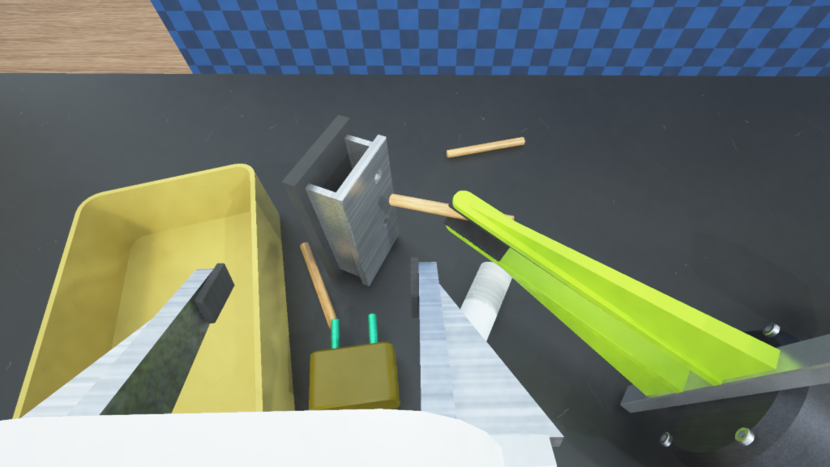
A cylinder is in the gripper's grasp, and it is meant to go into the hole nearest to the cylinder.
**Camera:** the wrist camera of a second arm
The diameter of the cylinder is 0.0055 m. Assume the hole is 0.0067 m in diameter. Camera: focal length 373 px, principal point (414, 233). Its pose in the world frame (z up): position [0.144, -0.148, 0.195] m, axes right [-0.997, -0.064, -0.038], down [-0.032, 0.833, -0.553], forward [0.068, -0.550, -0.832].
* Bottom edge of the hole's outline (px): (376, 183)
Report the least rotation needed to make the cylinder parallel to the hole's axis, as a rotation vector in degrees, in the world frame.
[-4, -11, 0]
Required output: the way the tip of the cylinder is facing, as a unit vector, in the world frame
[0.92, -0.34, -0.21]
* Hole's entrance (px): (378, 176)
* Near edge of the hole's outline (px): (375, 175)
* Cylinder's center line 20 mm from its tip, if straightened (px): (431, 212)
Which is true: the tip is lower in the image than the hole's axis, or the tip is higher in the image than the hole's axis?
Lower
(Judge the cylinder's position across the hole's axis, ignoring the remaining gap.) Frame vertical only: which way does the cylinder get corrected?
Toward the top
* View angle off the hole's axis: 67 degrees
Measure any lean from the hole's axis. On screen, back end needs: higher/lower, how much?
Lower, 7°
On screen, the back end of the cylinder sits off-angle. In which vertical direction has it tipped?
Up
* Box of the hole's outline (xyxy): [374, 169, 381, 183]
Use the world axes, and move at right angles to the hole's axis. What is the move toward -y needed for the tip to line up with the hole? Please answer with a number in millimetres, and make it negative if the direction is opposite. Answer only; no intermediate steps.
4
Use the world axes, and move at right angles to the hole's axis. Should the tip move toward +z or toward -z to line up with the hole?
+z
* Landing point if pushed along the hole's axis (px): (376, 194)
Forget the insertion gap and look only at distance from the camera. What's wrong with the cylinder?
Too far from the camera.
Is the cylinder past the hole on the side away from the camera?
Yes
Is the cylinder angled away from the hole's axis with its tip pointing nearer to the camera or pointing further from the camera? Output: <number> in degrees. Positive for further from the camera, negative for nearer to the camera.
10
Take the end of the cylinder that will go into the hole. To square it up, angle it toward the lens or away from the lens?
Toward the lens
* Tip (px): (392, 199)
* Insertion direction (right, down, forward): [-0.91, -0.33, 0.26]
